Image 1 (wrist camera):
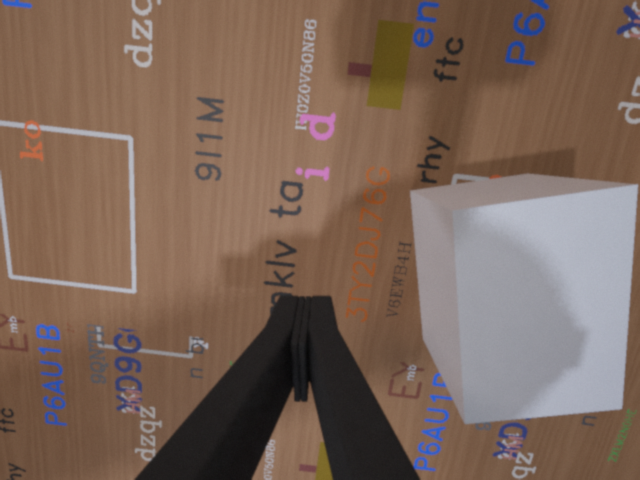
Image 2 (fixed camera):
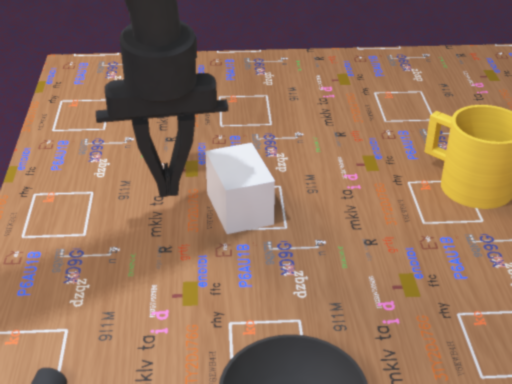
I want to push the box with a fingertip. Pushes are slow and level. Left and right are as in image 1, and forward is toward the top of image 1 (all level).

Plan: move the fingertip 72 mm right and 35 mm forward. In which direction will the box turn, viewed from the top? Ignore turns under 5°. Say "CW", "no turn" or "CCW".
CW

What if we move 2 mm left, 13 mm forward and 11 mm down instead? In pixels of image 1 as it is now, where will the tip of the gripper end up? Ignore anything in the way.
[302, 278]
